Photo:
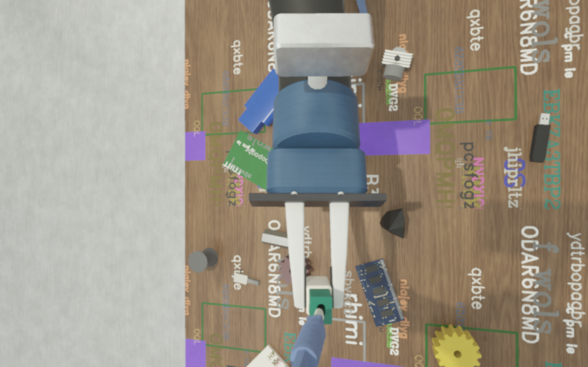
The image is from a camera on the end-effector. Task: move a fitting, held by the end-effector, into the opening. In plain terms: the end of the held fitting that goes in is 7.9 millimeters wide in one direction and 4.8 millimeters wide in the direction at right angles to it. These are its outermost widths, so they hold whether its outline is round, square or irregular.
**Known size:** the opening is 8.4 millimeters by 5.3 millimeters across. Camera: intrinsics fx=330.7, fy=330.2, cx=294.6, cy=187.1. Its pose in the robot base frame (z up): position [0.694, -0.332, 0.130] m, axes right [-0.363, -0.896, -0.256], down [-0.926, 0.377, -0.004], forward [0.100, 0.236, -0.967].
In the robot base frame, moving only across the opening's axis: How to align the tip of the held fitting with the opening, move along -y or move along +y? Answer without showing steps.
-y

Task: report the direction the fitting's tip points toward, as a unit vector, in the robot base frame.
[0.03, 0.05, -1.00]

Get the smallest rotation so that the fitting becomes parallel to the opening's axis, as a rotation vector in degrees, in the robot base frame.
[11, -4, 0]

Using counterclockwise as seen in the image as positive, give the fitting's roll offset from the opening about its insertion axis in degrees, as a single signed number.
12

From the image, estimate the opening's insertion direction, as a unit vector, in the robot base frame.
[0.10, 0.23, -0.97]

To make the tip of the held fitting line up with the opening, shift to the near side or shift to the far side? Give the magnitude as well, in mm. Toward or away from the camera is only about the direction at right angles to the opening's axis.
1.1 mm to the near side

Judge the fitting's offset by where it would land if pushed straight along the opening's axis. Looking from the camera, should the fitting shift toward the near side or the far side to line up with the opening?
Near side

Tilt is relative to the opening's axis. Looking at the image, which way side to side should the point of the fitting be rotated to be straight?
Left
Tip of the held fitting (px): [319, 314]
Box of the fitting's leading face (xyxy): [315, 308, 324, 321]
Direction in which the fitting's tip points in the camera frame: [0.20, 0.00, 0.98]
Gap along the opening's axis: 3.1 mm
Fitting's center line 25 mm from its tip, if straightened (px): [322, 332]
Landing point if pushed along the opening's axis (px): [319, 312]
